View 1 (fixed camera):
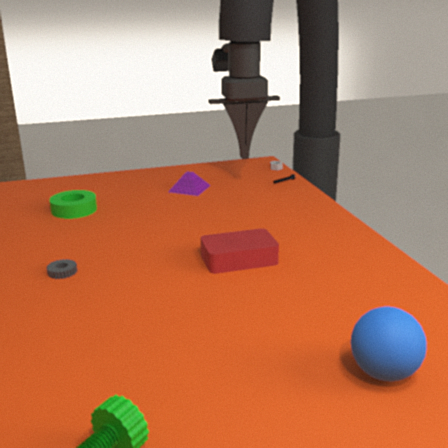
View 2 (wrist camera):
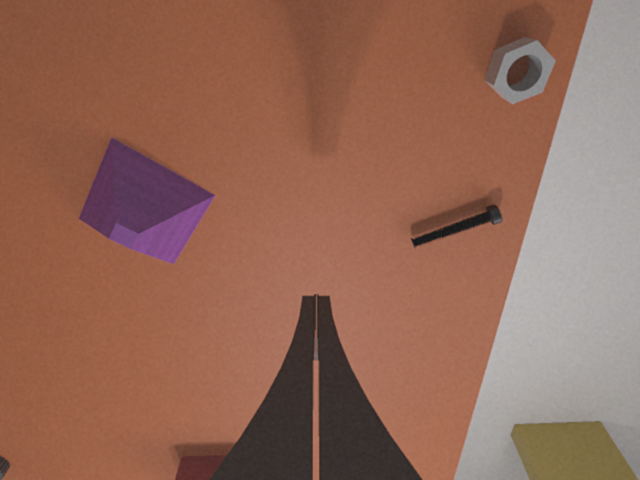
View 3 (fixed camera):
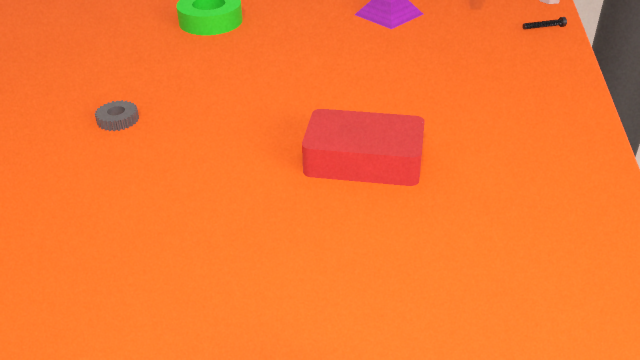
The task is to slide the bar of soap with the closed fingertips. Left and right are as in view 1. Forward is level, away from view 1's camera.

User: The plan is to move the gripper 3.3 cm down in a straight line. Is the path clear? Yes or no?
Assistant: Yes
